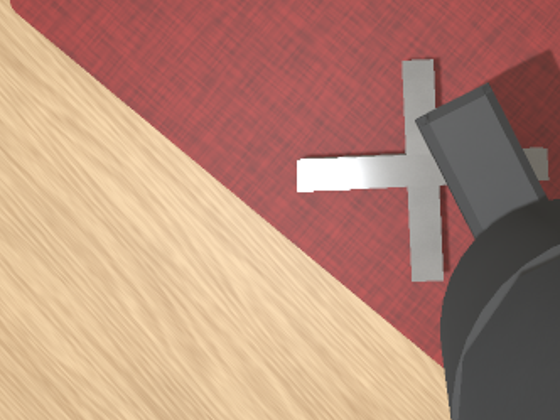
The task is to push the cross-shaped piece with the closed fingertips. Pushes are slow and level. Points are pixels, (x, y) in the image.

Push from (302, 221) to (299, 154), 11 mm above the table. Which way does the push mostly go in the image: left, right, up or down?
up

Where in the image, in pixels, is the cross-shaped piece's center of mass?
(422, 168)

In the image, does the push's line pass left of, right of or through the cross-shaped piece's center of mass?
Left of it

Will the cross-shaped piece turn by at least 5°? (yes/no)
yes
